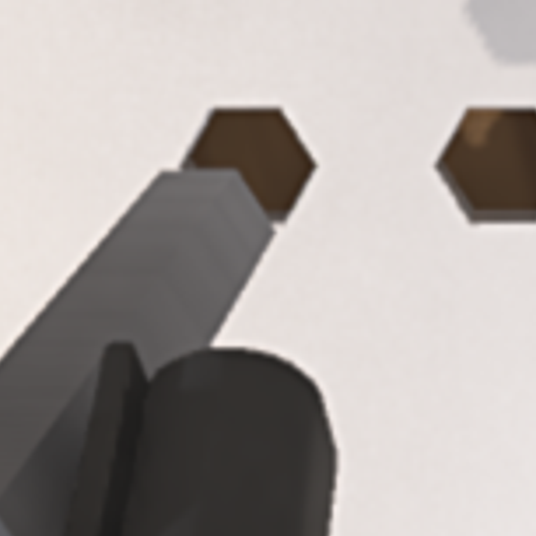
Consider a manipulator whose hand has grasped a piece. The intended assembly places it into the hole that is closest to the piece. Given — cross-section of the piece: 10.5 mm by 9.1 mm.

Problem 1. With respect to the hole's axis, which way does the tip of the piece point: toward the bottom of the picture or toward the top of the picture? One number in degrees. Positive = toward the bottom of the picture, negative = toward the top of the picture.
0.1
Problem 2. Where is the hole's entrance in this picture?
[248, 166]
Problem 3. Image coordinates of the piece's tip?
[201, 232]
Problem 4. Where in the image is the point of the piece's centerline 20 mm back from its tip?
[126, 338]
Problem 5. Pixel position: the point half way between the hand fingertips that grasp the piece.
[37, 414]
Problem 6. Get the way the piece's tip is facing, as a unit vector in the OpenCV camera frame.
[-0.01, -0.21, 0.98]
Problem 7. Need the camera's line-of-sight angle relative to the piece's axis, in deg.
22.4
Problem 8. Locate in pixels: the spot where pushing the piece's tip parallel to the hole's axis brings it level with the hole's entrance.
[248, 166]
